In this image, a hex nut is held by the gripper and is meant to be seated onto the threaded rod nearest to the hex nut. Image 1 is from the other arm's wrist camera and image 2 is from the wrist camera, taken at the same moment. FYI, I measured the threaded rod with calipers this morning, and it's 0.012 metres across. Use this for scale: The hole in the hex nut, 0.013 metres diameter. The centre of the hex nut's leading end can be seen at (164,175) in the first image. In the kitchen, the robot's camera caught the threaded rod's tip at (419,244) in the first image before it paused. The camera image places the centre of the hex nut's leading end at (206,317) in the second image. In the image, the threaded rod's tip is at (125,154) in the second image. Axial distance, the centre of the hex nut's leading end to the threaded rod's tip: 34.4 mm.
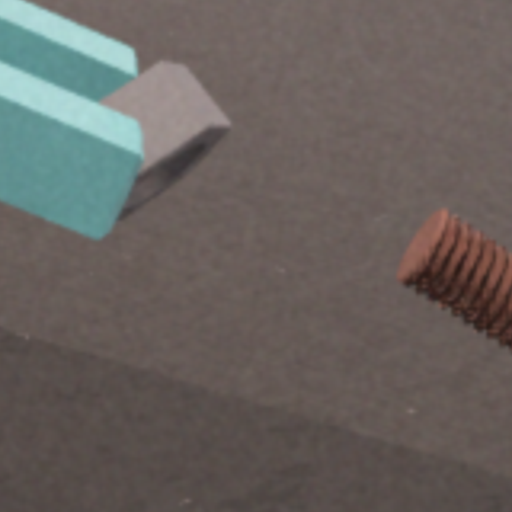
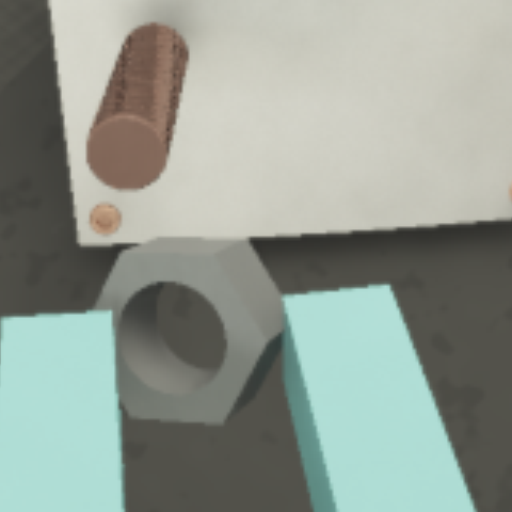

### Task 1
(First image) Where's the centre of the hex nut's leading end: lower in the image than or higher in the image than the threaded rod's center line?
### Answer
lower
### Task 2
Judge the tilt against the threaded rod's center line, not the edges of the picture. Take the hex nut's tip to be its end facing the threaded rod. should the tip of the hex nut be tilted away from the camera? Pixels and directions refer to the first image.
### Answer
yes
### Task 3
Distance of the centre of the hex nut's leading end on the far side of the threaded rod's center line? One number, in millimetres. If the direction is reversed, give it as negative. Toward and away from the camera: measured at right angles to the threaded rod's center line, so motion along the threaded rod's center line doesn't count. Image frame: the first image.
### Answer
-11
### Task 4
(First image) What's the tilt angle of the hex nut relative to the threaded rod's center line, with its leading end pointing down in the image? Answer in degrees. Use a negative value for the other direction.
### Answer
20
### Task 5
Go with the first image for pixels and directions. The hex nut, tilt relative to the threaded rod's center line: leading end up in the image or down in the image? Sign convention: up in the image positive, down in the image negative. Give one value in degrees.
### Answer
-20
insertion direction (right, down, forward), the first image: [0.83, 0.54, 0.15]
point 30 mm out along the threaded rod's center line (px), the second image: (98,250)
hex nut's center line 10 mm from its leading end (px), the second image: (172,338)
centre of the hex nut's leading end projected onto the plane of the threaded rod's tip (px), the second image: (219,196)
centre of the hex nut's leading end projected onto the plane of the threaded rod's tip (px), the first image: (394,317)
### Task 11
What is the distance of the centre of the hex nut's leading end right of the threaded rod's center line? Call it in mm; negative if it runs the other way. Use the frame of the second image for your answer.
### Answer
14
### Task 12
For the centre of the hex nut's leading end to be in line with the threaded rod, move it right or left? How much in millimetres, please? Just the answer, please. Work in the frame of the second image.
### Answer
left, 14 mm
